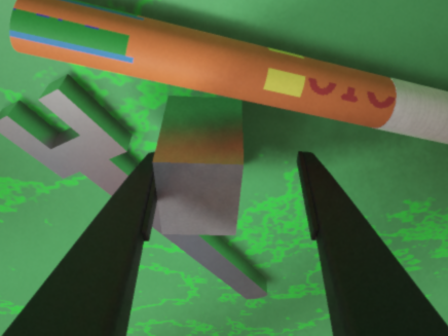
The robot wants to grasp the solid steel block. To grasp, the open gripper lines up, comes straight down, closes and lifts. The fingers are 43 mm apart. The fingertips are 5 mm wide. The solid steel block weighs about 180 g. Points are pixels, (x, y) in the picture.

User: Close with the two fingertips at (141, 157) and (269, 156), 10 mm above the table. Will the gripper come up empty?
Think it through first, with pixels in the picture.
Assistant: Way in: clear.
The fingers overlap it by 18 mm from their tips.
Width at the pads: 23 mm
Once gripped, the pads press on it head-on.
Weight: about 180 g
Center of mass: (202, 165), 1 mm horizontally from the middle of where it's gripped
The pads can hold that.
Answer: No
